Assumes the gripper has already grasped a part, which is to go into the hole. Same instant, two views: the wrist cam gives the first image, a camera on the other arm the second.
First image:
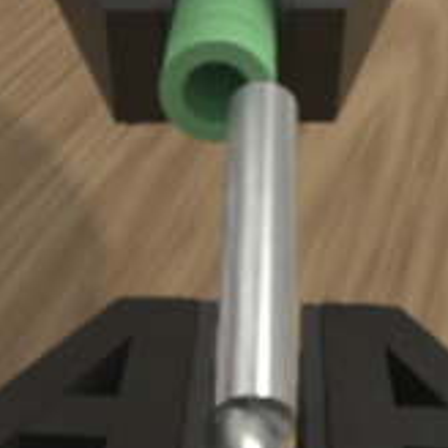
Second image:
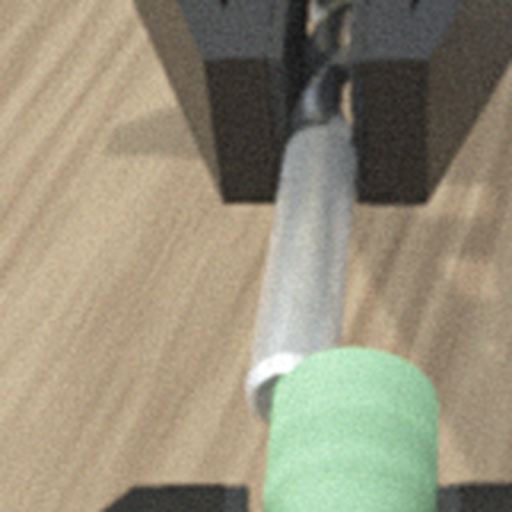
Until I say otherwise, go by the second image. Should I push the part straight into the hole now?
No. Swing the part's back end 13° toward the camera, pivoting on its leading end. Shift the part 3.7 mm right and 0.8 mm toward the camera. Then push it straight in.

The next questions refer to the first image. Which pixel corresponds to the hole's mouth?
(216, 92)

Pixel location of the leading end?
(262, 103)

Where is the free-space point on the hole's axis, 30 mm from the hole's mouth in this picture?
(190, 328)

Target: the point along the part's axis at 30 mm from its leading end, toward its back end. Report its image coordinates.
(253, 429)

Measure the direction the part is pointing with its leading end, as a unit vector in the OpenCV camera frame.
[0.02, -0.55, 0.84]

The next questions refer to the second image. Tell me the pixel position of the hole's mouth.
(355, 404)

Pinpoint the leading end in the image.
(290, 400)

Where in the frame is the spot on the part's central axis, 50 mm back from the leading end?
(334, 49)

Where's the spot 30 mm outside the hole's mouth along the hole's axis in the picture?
(371, 77)

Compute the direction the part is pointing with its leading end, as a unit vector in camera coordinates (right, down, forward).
[-0.05, 0.42, -0.90]

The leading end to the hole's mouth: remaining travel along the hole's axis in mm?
0.6 mm

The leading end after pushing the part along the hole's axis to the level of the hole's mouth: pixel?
(290, 409)

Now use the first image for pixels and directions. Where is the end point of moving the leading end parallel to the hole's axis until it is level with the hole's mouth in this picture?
(262, 99)

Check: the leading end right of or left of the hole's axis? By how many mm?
right, 3.7 mm

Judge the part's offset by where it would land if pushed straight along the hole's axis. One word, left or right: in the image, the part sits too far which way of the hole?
right
